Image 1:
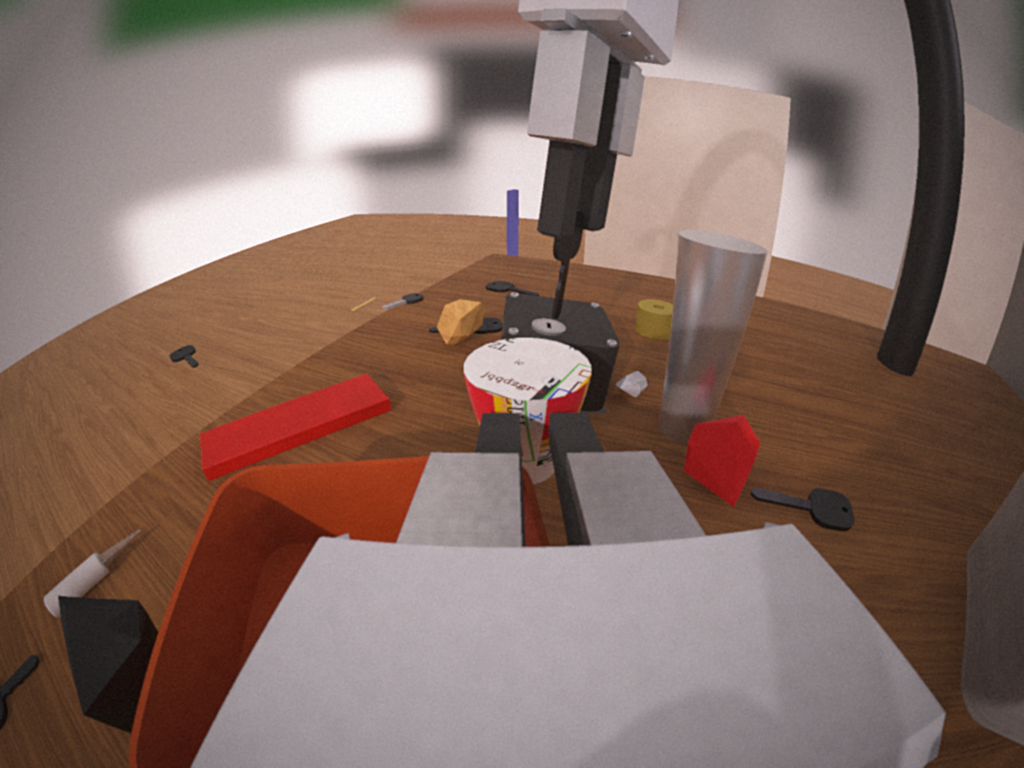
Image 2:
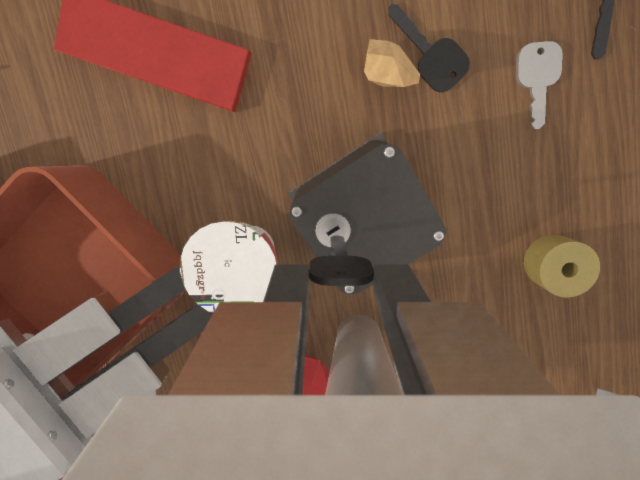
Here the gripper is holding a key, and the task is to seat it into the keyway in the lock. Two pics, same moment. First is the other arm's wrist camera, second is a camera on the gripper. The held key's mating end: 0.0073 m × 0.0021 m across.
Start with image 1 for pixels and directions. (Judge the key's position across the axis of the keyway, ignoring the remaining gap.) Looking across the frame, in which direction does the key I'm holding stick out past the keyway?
To the right.

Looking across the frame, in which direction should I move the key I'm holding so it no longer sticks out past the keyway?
To the left.

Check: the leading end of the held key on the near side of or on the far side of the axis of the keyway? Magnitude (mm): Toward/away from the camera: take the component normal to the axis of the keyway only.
0.6 mm to the far side

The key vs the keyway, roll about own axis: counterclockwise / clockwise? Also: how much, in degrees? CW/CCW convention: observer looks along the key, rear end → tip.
33° clockwise

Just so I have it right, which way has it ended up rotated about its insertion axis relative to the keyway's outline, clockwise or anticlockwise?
Clockwise
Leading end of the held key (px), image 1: (555, 318)
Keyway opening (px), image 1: (548, 325)
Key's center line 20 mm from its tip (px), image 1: (561, 283)
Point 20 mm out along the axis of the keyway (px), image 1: (554, 290)
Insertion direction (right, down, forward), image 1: [-0.11, 0.85, 0.52]
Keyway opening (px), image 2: (333, 230)
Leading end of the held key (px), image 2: (336, 237)
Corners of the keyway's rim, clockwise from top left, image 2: (325, 232), (337, 225), (340, 228), (328, 236)
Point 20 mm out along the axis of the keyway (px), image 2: (334, 242)
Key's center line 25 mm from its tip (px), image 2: (338, 253)
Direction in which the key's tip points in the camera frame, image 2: [0.00, -0.29, 0.96]
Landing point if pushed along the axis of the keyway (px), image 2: (336, 234)
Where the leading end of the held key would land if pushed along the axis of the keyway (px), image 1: (554, 326)

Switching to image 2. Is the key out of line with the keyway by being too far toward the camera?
No
